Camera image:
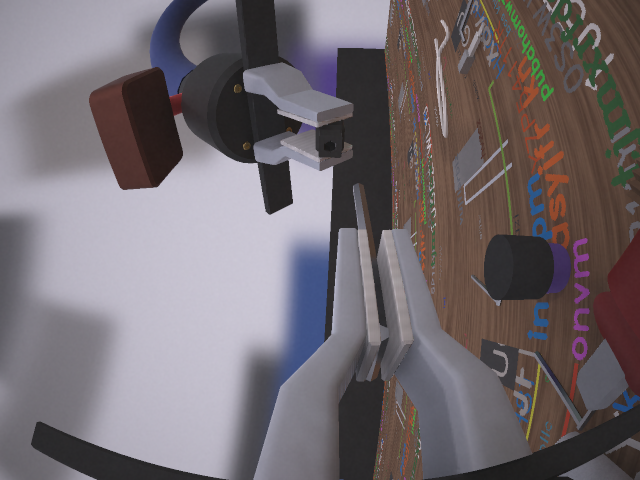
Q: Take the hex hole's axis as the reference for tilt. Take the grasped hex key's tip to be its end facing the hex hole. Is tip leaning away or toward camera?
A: away

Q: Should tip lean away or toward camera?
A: toward

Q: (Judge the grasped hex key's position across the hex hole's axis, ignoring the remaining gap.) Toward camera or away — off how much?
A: 3 mm away from the camera.

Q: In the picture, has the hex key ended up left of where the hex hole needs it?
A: No

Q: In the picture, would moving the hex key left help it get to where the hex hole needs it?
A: Yes

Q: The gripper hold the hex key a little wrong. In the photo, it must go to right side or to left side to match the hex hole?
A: Left side
